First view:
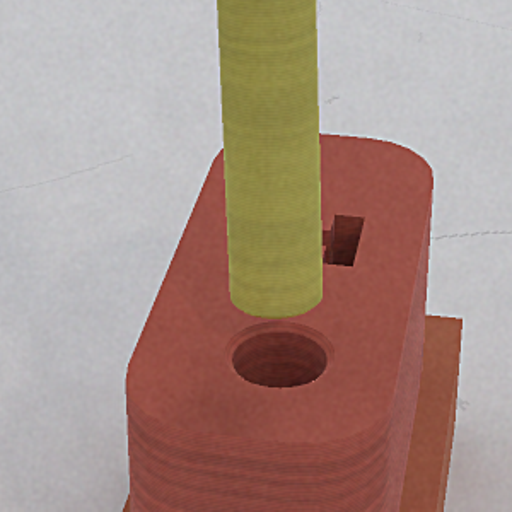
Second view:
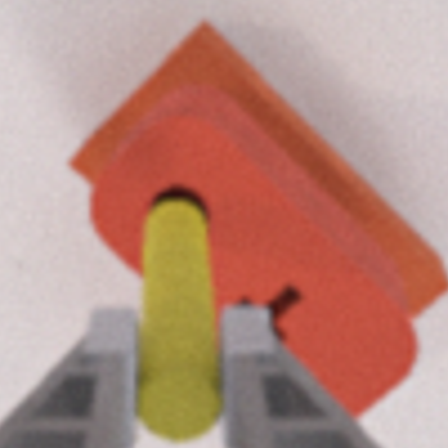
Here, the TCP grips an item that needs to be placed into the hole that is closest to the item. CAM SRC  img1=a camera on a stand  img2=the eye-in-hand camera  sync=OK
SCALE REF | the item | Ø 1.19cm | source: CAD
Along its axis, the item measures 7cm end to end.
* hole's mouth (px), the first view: [279, 353]
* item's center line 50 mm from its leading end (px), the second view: [178, 340]
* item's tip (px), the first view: [276, 298]
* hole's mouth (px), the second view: [177, 216]

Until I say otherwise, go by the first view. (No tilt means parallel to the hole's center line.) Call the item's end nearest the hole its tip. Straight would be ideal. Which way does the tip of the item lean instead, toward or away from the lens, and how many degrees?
Toward the lens, 7°
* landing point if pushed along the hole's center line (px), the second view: [179, 215]
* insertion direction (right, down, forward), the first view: [0.00, 0.88, 0.48]
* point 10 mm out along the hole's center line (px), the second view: [172, 231]

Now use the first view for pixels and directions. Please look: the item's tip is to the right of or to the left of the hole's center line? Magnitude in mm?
left, 0.5 mm
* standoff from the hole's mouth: 8.5 mm
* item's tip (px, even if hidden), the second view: [175, 228]
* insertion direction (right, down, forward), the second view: [0.10, -0.31, 0.95]
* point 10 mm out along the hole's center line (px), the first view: [280, 290]
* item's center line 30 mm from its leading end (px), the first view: [269, 80]
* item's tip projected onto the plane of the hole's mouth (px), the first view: [276, 352]
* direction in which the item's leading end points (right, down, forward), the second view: [-0.01, -0.34, 0.94]

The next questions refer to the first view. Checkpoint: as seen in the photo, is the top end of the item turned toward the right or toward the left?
left

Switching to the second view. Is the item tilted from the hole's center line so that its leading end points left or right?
left
